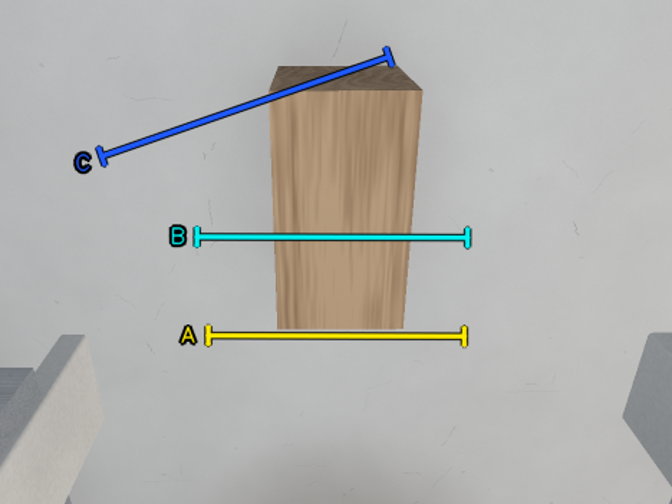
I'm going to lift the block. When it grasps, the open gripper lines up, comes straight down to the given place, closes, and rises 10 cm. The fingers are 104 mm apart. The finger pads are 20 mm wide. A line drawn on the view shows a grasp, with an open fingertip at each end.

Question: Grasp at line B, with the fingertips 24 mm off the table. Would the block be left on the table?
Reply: No.
